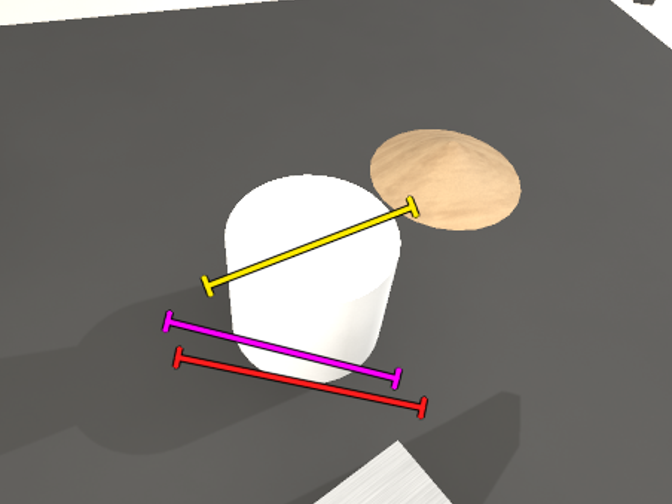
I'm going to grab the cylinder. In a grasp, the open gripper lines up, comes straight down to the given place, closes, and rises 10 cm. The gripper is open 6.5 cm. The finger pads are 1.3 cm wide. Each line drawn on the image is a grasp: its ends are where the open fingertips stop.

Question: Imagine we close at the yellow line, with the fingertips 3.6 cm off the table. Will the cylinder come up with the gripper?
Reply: Yes.
